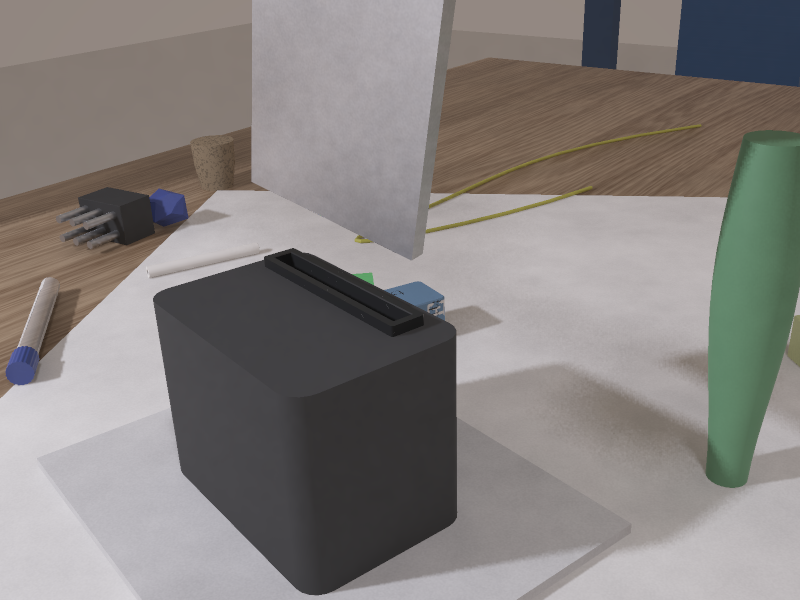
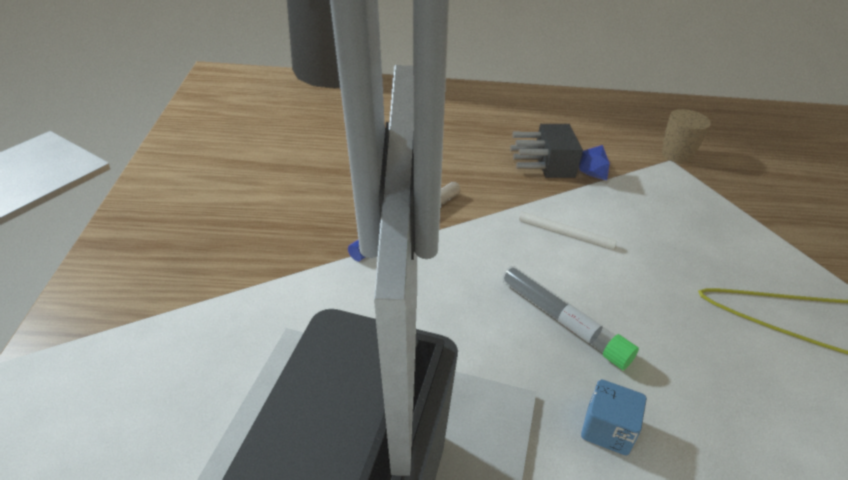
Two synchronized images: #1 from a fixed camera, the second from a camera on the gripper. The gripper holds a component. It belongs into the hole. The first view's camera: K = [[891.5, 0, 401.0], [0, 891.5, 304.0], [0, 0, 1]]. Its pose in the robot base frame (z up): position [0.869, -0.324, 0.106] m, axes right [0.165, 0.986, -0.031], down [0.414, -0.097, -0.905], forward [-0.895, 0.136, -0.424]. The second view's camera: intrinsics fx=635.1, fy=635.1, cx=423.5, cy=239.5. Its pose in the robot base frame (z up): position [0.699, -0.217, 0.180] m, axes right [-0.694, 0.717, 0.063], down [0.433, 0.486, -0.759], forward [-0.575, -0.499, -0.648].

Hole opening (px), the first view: [337, 283]
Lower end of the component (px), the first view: [332, 216]
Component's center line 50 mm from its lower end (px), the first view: [342, 62]
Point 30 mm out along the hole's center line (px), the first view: [331, 195]
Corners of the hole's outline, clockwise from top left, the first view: [274, 256], [290, 251], [411, 313], [393, 320]
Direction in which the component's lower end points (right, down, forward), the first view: [-0.10, 0.82, 0.56]
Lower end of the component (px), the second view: [405, 371]
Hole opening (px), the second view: [402, 412]
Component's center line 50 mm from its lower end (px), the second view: [403, 287]
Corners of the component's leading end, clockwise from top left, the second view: [402, 286], [417, 286], [410, 475], [391, 475]
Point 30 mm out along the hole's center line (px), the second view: [406, 358]
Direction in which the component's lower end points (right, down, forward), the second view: [-0.01, 0.62, 0.79]
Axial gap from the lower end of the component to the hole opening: 23 mm
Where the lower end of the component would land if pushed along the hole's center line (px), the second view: [402, 412]
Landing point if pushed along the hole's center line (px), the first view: [337, 283]
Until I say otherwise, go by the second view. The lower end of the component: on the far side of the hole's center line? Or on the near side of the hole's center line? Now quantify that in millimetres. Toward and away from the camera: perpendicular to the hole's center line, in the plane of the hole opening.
0 mm
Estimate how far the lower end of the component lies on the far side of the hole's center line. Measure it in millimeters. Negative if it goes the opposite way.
0
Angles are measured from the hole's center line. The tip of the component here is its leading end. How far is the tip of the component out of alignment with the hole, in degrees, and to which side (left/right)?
2.7 degrees, right
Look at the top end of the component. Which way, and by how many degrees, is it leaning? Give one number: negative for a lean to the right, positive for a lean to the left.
+2.7°
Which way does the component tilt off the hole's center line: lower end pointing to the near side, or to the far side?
Far side
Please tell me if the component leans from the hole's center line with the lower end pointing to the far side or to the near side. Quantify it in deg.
Far side, 11.6 degrees
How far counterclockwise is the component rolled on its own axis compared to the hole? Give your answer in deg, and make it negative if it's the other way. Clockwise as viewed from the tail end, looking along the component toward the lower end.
14.0
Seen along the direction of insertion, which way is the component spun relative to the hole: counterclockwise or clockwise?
It's spun counterclockwise.
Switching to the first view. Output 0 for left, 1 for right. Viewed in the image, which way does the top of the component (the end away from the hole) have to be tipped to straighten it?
0
